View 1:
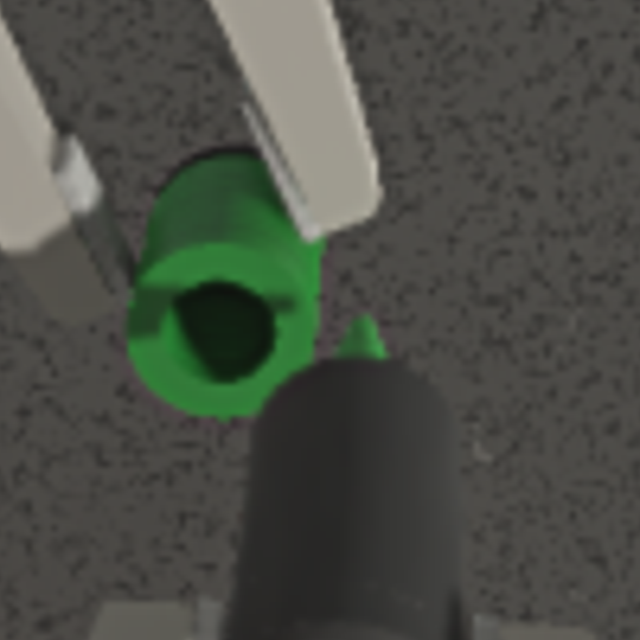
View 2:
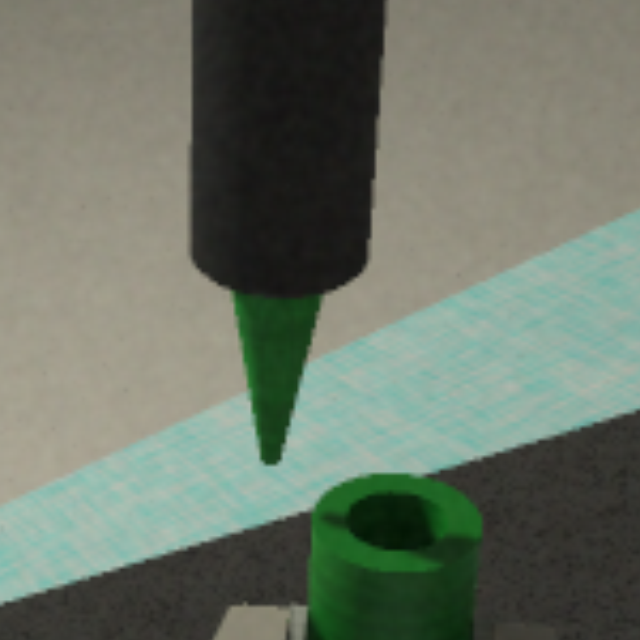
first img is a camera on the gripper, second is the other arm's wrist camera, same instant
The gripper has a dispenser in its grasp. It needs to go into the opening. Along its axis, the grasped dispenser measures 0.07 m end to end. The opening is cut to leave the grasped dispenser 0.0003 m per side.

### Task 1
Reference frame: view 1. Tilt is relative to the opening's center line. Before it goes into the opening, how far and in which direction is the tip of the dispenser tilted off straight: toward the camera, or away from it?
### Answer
2° toward the camera

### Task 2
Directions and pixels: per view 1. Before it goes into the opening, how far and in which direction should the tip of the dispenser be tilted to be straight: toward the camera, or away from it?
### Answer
2° away from the camera

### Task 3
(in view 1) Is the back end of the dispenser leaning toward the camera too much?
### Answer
No

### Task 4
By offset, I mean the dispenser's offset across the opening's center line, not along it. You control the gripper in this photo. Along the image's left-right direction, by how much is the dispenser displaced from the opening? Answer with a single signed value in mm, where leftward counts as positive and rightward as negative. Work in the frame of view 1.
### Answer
-14 mm

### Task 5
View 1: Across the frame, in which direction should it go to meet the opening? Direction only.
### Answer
left

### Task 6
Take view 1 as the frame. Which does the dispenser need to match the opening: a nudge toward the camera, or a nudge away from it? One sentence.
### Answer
It needs a nudge away from the camera.

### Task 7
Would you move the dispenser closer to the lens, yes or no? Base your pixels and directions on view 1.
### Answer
No

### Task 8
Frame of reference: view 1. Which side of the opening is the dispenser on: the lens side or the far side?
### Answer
the lens side
